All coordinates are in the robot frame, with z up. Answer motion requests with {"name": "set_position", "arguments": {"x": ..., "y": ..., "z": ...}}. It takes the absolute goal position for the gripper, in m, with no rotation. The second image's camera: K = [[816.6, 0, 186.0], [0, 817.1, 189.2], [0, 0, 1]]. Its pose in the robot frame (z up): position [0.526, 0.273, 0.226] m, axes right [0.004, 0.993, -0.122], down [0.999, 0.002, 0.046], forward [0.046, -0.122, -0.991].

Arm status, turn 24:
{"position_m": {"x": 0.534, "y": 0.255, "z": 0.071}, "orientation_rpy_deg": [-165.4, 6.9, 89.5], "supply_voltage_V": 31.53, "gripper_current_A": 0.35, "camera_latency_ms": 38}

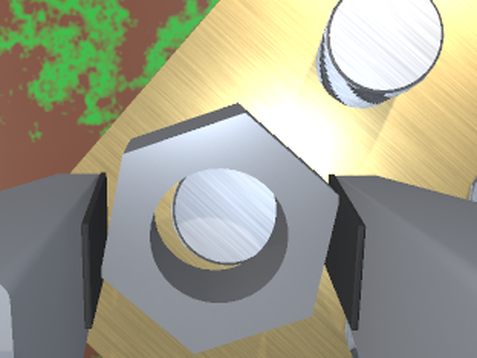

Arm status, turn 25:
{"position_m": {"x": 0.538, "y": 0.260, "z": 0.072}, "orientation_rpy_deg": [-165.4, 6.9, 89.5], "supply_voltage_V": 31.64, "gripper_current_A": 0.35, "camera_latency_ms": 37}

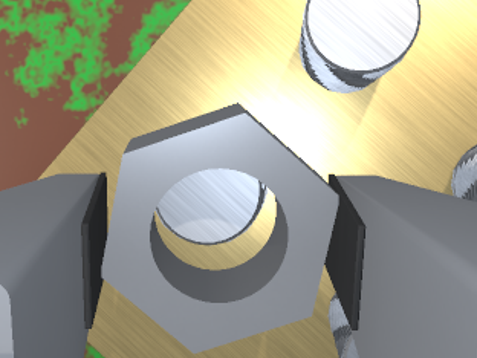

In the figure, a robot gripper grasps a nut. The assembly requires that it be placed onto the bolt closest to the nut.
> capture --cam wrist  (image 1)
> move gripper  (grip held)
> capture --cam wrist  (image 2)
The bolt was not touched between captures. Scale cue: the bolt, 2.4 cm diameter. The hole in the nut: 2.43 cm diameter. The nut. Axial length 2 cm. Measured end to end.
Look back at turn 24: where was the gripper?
{"x": 0.534, "y": 0.255, "z": 0.071}
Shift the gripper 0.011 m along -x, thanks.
{"name": "set_position", "arguments": {"x": 0.527, "y": 0.260, "z": 0.072}}
